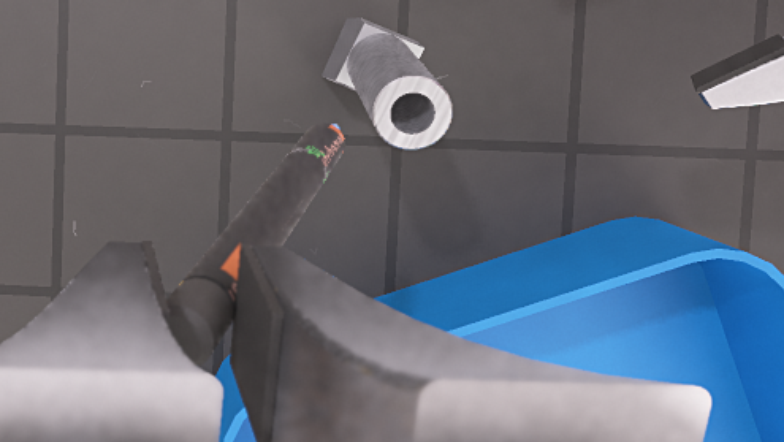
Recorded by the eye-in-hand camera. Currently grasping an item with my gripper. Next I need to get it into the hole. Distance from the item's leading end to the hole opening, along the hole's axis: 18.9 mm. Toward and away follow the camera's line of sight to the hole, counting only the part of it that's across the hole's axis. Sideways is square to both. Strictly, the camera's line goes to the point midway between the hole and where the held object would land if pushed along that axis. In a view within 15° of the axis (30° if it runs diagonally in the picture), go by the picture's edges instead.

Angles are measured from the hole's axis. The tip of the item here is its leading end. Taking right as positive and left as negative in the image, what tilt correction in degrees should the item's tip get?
-13.5°
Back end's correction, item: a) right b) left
a
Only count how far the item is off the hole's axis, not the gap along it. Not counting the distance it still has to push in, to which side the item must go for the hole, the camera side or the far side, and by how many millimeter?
To the far side, 11.0 mm.
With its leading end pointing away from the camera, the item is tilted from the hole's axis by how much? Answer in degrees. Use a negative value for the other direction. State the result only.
8.6
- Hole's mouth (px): (412, 113)
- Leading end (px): (336, 125)
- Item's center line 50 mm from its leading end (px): (284, 196)
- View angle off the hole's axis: 18.3°
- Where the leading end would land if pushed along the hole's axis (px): (328, 103)
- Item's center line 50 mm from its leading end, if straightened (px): (368, 207)
